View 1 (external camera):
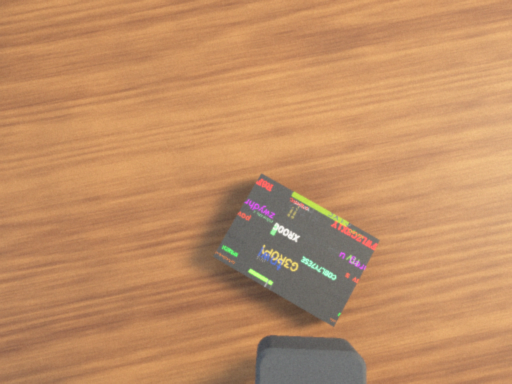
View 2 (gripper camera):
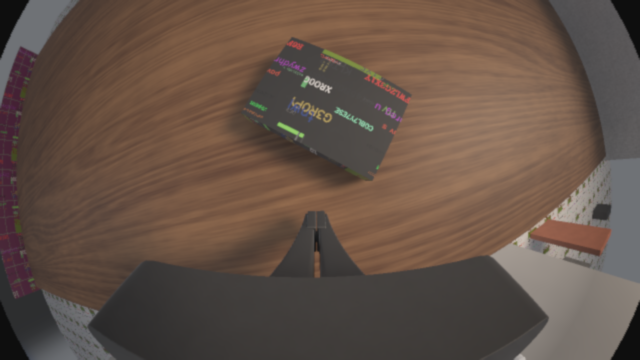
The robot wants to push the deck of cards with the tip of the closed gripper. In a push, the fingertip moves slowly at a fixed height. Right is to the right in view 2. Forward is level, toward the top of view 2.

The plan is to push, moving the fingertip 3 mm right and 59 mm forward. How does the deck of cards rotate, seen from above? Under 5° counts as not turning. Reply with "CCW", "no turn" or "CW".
no turn
